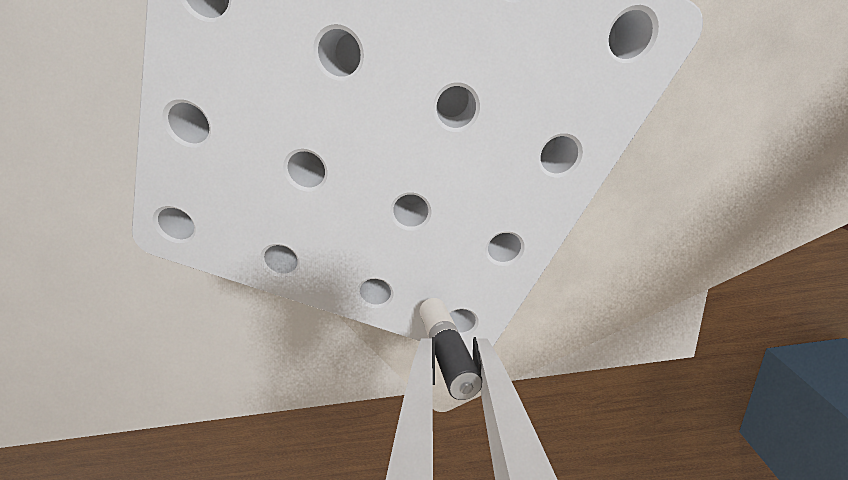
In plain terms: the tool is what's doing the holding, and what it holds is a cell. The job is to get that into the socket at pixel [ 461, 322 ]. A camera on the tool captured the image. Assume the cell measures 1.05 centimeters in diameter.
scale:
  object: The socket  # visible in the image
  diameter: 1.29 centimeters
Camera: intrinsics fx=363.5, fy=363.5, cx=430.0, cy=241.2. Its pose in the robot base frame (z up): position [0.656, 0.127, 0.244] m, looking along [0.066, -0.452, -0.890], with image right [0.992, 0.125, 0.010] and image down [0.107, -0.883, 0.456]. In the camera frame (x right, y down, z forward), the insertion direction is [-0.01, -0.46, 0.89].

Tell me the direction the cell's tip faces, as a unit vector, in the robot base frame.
[-0.19, -0.15, -0.97]
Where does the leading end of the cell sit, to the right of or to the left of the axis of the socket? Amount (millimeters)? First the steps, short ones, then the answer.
Tip at (432, 309), socket at (461, 322)
Gap along the axis ≈ 6.6 mm
Pushed straight in, it lands at (432, 299)
Its miss has a component of 27.1 px left
Scale that way ≈ 2.37 px/mm
Offset = 27.1 / 2.37 = 11.4 mm
=> 11.4 mm left
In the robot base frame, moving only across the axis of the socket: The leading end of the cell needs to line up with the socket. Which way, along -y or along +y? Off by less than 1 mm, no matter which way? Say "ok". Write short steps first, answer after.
Move right ≈ 11.4 mm, along [0.98, 0.21, 0.00]
Move to the far side ≈ 13.5 mm, along [0.21, -0.98, 0.00]
y: 11.4 × 0.21 + 13.5 × -0.98 = -10.8 mm
=> -y
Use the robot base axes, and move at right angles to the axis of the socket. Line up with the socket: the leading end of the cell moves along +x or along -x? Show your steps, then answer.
Move right ≈ 11.4 mm, along [0.98, 0.21, 0.00]
Move to the far side ≈ 13.5 mm, along [0.21, -0.98, 0.00]
x: 11.4 × 0.98 + 13.5 × 0.21 = 14.0 mm
=> +x
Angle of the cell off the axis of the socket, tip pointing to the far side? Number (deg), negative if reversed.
6
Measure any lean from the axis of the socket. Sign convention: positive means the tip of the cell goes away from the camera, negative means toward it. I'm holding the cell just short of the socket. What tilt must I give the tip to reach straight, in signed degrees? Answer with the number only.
-6
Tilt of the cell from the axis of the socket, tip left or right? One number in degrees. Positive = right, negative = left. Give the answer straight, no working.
-12
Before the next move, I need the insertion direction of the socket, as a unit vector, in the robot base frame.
[0.00, 0.00, -1.00]
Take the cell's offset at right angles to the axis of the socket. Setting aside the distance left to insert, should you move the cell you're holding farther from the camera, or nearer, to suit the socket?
Farther
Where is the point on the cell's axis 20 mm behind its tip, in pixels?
(445, 338)
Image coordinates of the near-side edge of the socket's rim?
(460, 310)
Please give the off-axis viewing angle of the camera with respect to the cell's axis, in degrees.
33
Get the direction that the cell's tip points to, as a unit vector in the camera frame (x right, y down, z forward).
[-0.22, -0.33, 0.92]
